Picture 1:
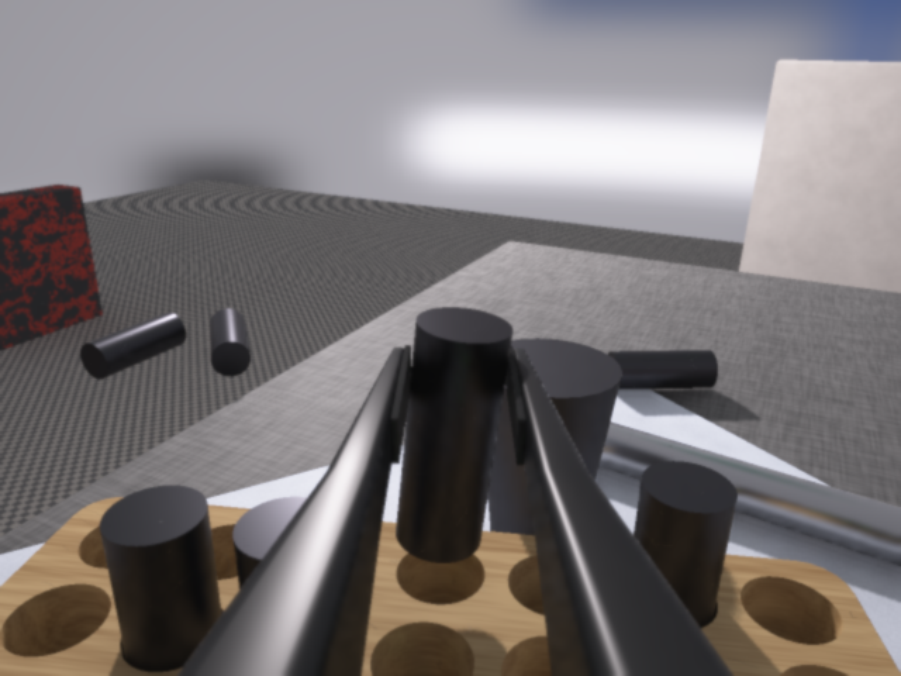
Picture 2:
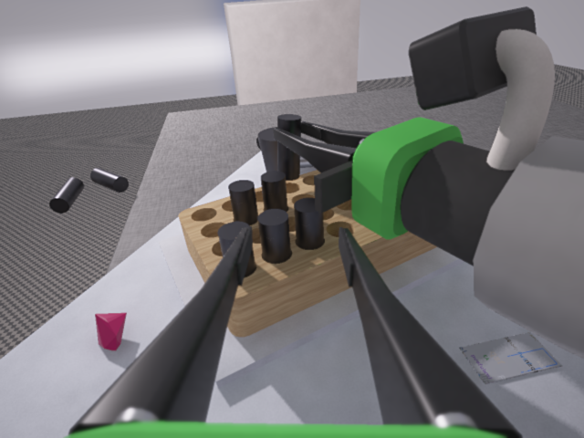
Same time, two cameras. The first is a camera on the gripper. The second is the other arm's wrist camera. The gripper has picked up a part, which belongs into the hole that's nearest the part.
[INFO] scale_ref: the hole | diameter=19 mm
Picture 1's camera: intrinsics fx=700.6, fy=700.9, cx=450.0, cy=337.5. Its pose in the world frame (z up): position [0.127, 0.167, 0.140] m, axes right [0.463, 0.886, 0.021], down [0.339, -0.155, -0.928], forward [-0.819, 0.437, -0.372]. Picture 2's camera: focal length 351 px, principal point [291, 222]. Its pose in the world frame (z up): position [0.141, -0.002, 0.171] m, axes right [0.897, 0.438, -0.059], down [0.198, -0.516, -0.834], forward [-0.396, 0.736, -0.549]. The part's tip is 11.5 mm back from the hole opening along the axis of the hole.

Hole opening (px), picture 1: [440, 572]
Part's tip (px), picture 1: [438, 534]
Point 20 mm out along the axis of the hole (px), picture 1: [442, 493]
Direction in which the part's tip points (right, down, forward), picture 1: [-0.11, 0.92, 0.37]
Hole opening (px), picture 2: [288, 187]
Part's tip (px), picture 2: [288, 176]
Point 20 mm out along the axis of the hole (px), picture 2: [287, 165]
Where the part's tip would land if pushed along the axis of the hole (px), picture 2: [289, 189]
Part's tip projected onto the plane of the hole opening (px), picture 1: [437, 579]
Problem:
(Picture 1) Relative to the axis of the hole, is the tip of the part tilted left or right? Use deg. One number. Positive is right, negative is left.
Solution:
-5
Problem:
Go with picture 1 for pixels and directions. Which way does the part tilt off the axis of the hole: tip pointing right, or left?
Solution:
Left
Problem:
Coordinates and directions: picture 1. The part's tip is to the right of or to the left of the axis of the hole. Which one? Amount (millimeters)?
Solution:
0.6 mm left
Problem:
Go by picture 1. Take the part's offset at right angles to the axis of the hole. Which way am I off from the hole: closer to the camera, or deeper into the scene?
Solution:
Closer to the camera.
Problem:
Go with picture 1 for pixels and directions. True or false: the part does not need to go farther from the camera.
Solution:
False
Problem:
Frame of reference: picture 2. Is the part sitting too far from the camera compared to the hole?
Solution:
No
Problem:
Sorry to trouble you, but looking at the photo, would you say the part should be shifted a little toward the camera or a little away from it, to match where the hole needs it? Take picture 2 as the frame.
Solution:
away
